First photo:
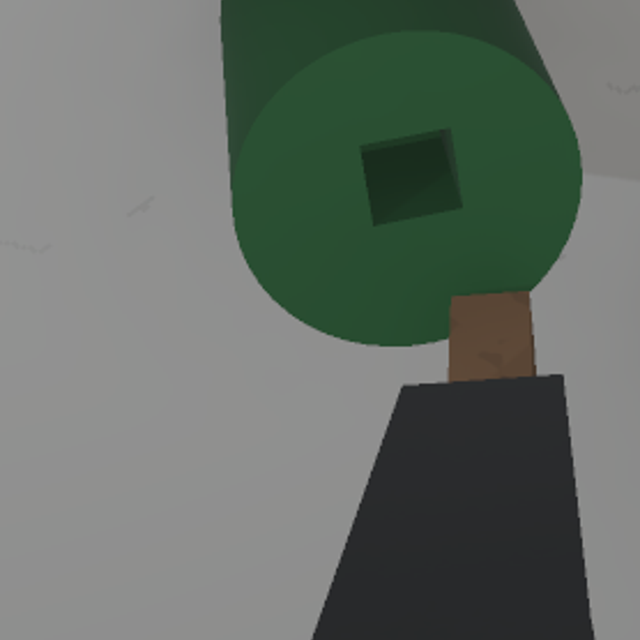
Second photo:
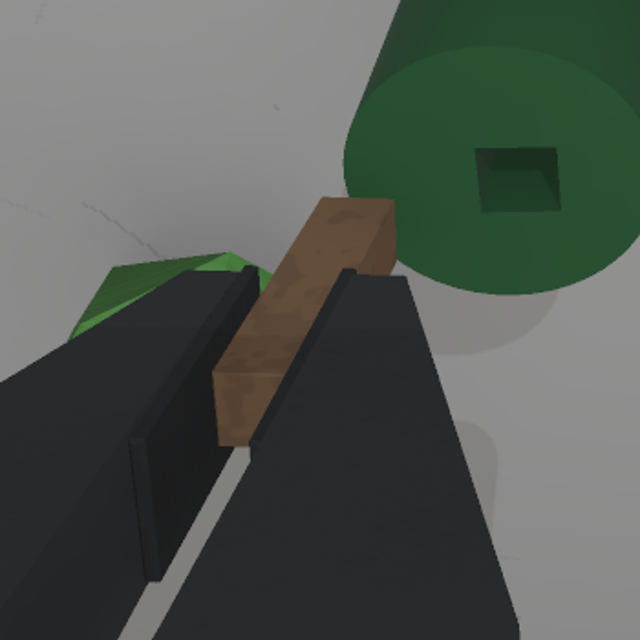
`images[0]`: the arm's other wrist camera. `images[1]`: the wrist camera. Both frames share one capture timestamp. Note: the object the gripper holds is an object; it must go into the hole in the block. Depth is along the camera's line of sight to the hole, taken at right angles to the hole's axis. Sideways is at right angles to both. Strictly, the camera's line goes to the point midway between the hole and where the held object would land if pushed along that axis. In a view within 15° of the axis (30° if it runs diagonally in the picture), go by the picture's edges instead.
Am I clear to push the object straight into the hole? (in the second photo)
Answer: Not yet. Tilt the object's tail end 4° right and 9° farther from the camera, pivoting on its tip. Turn it 2° counterclockwise, as seen from its tail end. Shift the object 0.0138 m right and 0.0097 m closer to the camera. Then push it straight in.
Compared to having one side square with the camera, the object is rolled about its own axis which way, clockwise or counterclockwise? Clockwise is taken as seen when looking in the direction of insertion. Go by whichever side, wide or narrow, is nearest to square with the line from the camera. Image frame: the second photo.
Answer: Counterclockwise
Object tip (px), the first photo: (493, 325)
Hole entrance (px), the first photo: (411, 177)
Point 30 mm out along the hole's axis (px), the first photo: (464, 376)
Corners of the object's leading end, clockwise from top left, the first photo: (451, 295), (529, 289), (535, 355), (458, 360)
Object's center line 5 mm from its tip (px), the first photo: (493, 359)
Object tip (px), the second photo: (360, 228)
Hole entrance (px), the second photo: (518, 180)
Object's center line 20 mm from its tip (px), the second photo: (300, 337)
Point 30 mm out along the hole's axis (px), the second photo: (475, 396)
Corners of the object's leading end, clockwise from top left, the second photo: (322, 196), (394, 198), (397, 260), (326, 258)
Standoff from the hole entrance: 0.0008 m
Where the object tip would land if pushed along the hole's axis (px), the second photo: (362, 223)
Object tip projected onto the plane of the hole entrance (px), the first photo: (491, 320)
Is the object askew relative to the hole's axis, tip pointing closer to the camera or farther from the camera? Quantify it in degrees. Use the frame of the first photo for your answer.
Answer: 0°
